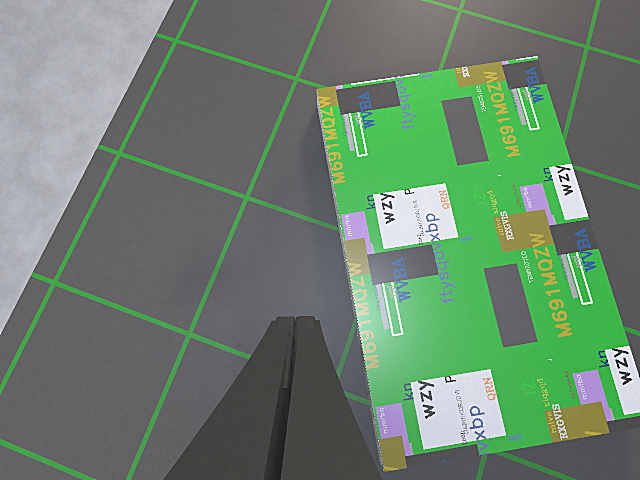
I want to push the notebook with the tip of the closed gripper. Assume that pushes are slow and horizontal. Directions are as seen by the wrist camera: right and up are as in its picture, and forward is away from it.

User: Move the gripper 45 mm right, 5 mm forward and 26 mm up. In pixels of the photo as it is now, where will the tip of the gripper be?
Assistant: (415, 260)

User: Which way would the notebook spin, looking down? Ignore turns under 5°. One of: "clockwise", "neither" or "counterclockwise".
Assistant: neither

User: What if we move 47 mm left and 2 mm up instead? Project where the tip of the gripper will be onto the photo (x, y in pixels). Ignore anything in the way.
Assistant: (167, 324)

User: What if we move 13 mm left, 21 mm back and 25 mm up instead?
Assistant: (252, 267)
